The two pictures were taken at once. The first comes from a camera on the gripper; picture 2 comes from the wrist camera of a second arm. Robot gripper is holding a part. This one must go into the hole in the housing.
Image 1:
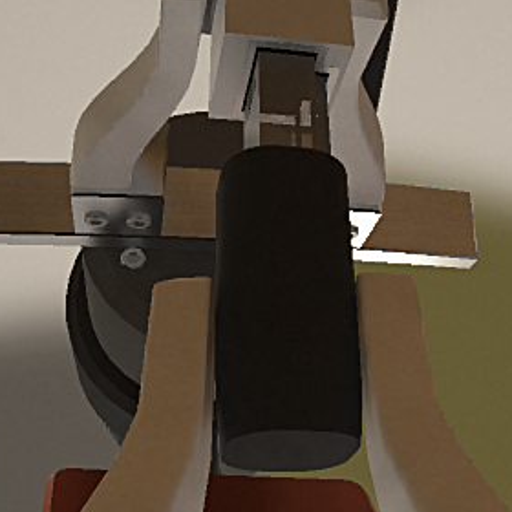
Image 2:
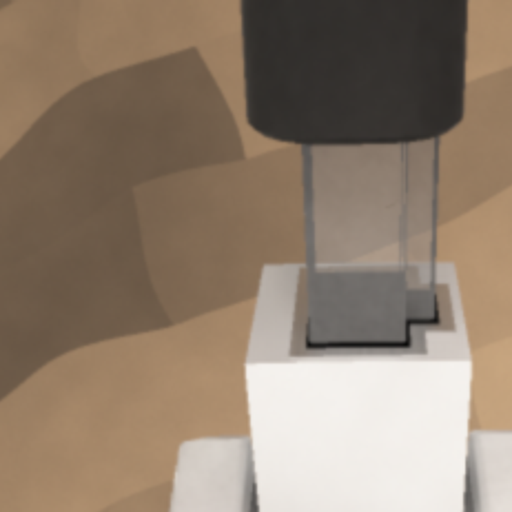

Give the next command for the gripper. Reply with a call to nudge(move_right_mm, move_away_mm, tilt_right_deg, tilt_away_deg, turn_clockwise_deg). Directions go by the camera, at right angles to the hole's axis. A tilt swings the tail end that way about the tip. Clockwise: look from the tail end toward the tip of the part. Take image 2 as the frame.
nudge(0.1, 0.1, 0, 0, 0)
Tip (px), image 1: (277, 84)
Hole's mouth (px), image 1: (278, 82)
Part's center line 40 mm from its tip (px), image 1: (287, 387)
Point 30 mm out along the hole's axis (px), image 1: (285, 297)
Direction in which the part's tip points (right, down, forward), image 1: [-0.05, -0.95, 0.32]
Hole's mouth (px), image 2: (358, 307)
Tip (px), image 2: (357, 306)
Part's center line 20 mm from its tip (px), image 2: (354, 42)
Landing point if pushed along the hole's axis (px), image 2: (357, 308)
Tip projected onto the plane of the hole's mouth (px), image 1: (277, 83)
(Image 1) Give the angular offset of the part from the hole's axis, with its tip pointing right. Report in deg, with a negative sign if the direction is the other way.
0.1
